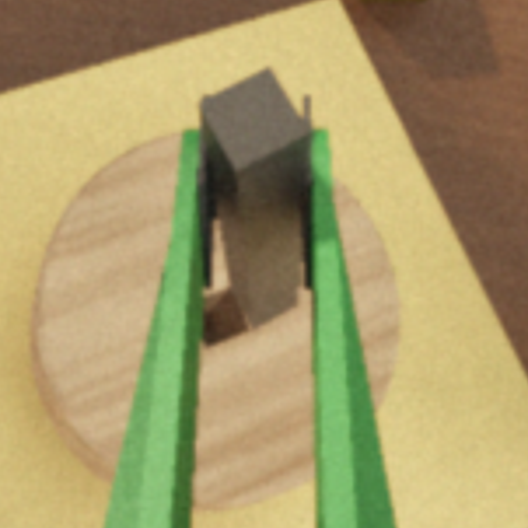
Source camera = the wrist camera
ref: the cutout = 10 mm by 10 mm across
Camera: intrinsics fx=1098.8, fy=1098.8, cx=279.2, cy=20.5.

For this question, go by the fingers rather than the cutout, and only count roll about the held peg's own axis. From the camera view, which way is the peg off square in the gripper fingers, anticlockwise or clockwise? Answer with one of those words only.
anticlockwise
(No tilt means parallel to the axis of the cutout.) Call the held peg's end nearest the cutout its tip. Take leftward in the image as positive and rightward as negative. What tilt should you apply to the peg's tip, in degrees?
14°
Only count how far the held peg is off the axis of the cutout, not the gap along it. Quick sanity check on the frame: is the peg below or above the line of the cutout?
Below
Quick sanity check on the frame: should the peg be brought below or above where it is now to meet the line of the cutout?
Above
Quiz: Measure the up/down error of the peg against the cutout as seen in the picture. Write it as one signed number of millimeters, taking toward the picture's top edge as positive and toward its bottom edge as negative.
-2 mm
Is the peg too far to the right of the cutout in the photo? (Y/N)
Y
